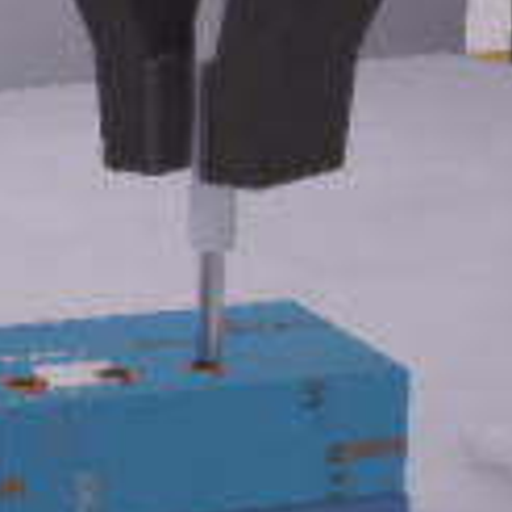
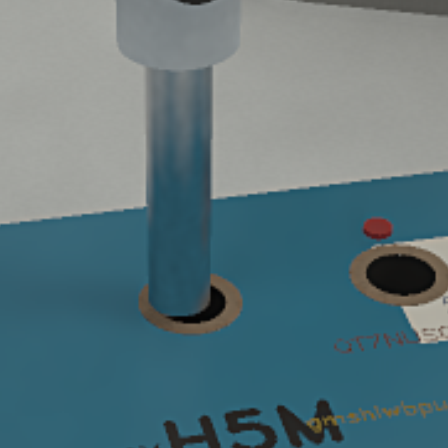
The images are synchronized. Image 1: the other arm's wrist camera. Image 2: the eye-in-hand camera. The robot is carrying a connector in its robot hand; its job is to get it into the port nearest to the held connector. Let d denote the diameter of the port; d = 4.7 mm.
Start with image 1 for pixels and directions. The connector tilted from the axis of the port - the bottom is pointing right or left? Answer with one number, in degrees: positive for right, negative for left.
-1
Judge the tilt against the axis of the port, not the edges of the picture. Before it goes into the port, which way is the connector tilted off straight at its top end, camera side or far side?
Camera side
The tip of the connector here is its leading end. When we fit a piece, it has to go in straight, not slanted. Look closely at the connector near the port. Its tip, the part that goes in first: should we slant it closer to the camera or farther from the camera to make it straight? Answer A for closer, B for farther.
A
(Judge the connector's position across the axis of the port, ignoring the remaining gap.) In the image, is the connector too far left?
No
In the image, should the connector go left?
Yes
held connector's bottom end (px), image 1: (208, 362)
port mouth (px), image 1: (204, 365)
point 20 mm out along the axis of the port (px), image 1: (205, 236)
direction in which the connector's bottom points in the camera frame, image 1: [-0.01, 0.96, 0.29]
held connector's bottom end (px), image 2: (179, 306)
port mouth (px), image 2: (190, 302)
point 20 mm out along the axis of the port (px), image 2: (198, 10)
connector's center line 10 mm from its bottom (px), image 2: (178, 166)
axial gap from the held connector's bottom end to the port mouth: 0 mm
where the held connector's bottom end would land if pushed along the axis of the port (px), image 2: (179, 308)
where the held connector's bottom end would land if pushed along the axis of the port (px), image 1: (208, 363)
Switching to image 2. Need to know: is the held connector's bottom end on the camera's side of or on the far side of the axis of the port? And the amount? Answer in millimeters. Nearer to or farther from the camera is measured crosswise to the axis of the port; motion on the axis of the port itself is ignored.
1 mm to the camera's side
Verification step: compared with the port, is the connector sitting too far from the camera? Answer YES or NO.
NO
